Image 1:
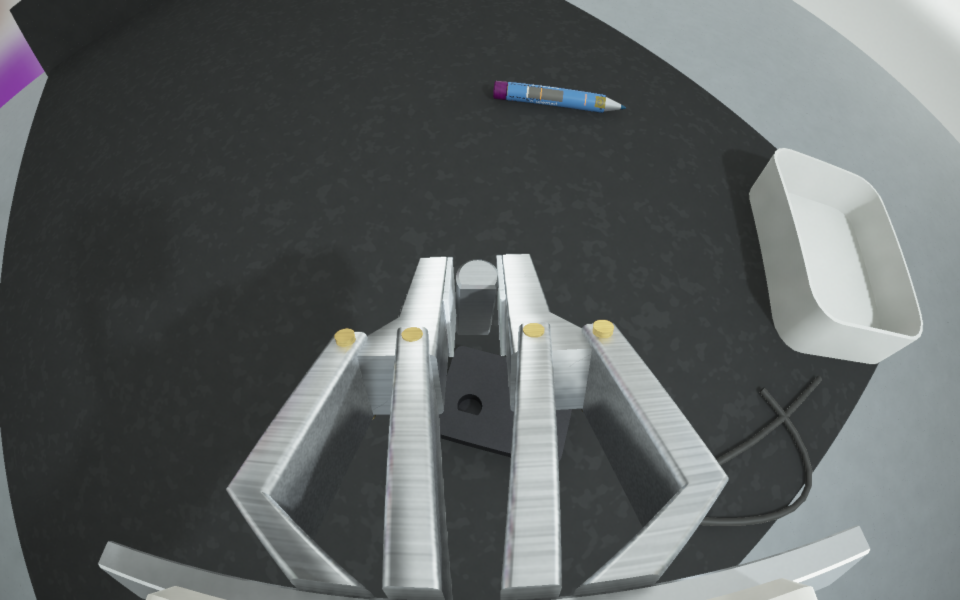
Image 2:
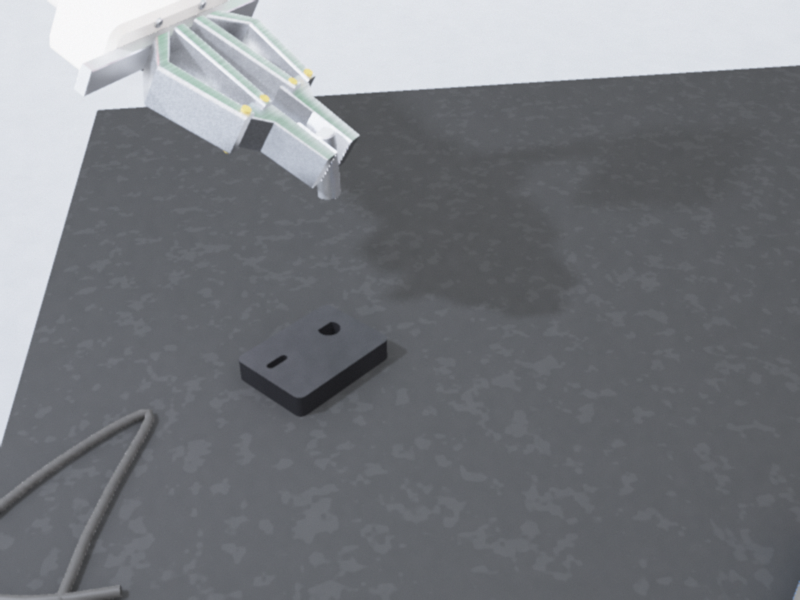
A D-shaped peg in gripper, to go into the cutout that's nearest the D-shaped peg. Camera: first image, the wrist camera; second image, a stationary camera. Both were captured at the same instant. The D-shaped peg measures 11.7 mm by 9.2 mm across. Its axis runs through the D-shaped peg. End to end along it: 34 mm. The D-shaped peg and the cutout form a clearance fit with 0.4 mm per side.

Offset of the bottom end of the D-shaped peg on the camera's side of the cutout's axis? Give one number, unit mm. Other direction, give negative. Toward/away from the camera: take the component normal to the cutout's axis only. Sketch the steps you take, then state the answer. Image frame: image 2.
Image 2: tip at x=329, y=194, cutout at x=329, y=328
Image 1: tip at x=472, y=326, cutout at x=469, y=405
Let g be the gap along the axis, d the offset away from image 2's camera, and s the offset to the right in image 2
s ≈ 3.9 mm
In image 2 it looks 65.1 mm out along the axis: 0.8 g + 0.6 d = 65.1
In image 1 it looks 1.5 mm across the axis (right is positive): -0.86 d - 0.5 s = 1.5
Solving: g = 84.4 mm, d = -4.0 mm
Answer: 4.0

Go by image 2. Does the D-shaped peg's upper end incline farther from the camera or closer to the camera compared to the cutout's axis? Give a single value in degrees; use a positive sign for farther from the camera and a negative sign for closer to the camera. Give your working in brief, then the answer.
If it were straight, the D-shaped peg would be seen about 61° from end-on
It's seen about 60° from end-on
Its upper end leans 61 - 60 = 1° closer to the camera, so its tip points farther from the camera
Answer: -1

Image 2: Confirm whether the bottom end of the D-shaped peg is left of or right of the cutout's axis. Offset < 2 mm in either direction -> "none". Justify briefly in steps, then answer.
Tip at x=329, y=194, cutout at x=329, y=328
Gap along the axis ≈ 84.5 mm
Pushed straight in, it lands at x=336, y=332
Its miss has a component of 7.3 px right
Scale that way ≈ 1.85 px/mm
Offset = 7.3 / 1.85 = 3.9 mm
Answer: right

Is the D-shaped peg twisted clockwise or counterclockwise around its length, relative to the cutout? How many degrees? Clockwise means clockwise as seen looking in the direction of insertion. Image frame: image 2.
17 deg counterclockwise

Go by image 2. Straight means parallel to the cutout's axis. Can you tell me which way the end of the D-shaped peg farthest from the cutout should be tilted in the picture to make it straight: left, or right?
Right

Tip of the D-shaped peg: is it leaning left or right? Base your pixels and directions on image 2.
Right.

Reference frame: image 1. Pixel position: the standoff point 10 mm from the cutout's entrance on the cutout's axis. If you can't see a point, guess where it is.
x=469, y=400

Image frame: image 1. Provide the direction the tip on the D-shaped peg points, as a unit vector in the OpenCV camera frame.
[-0.05, 0.45, 0.89]

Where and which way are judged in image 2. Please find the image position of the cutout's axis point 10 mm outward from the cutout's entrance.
x=328, y=313

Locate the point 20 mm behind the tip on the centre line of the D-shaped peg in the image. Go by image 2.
x=325, y=158

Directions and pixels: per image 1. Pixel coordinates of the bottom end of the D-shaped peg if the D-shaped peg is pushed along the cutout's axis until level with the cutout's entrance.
x=472, y=395
